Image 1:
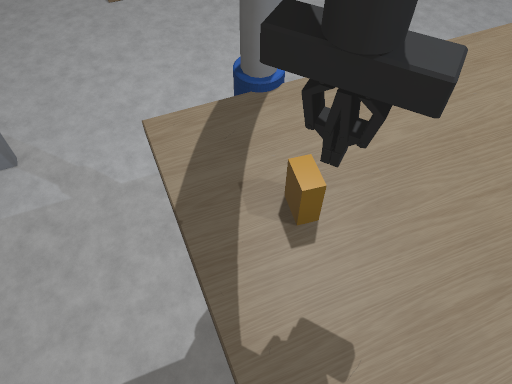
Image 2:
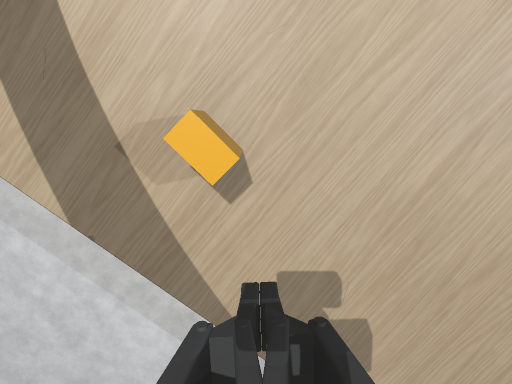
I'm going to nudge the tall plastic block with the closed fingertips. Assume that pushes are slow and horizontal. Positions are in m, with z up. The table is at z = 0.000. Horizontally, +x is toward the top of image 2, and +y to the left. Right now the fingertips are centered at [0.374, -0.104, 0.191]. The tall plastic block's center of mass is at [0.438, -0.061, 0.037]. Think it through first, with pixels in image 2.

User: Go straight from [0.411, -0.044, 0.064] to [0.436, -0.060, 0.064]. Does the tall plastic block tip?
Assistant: Center of mass: [207, 144]
Path: [182, 181] to [202, 149]
The push is 0.064 m up, and the edge of the base is 0.016 m past the center of mass.
Tipping takes table friction over about 0.2, and most tables have more.
Answer: Yes
